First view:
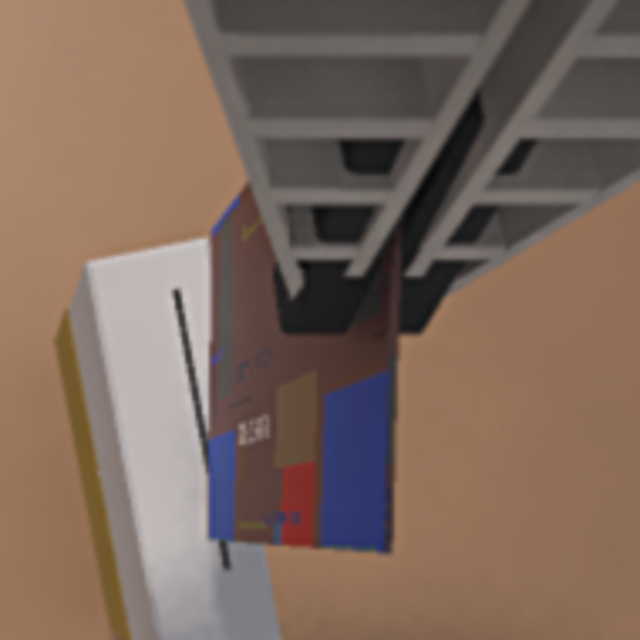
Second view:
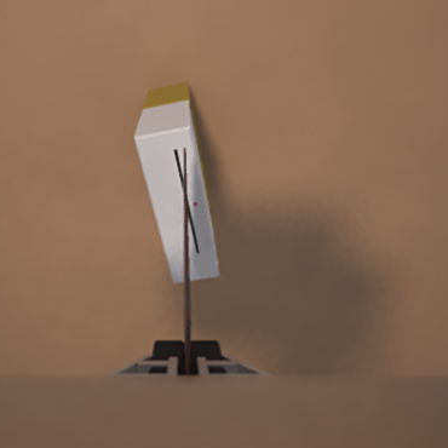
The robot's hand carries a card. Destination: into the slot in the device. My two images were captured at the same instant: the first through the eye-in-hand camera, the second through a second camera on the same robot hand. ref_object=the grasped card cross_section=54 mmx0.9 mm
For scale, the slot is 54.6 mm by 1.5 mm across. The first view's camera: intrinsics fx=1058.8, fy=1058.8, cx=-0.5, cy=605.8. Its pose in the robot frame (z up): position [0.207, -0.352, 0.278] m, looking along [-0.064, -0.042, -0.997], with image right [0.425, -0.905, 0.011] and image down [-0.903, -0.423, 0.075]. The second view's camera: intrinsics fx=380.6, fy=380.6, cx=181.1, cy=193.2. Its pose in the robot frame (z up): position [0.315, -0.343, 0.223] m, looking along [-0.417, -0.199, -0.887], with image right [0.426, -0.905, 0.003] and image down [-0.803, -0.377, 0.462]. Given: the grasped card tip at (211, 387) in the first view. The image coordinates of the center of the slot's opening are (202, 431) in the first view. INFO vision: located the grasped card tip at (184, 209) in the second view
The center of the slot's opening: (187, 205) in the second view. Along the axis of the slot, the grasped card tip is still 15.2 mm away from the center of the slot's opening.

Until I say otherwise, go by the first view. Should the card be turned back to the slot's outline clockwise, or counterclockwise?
counterclockwise
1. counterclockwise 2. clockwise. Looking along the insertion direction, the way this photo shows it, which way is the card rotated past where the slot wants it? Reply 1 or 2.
2
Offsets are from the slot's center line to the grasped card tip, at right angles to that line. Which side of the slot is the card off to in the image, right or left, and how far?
Left, 1.5 mm
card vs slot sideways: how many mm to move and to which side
1.5 mm, right
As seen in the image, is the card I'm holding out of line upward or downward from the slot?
upward
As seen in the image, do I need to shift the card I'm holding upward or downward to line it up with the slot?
downward
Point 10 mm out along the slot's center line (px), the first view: (213, 426)
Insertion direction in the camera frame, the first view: [-0.01, -0.08, 1.00]
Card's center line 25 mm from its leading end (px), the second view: (185, 245)
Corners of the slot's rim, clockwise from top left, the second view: (174, 151), (177, 151), (199, 251), (196, 252)
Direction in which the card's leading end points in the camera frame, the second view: [0.00, -0.46, 0.89]
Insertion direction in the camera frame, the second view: [0.00, -0.46, 0.89]
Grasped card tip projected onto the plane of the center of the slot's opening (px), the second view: (184, 192)
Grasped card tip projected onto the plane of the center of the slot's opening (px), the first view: (194, 397)
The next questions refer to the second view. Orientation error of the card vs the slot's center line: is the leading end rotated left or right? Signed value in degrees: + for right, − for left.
0
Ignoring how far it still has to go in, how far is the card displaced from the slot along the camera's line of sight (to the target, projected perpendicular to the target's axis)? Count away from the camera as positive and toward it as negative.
-6.4 mm
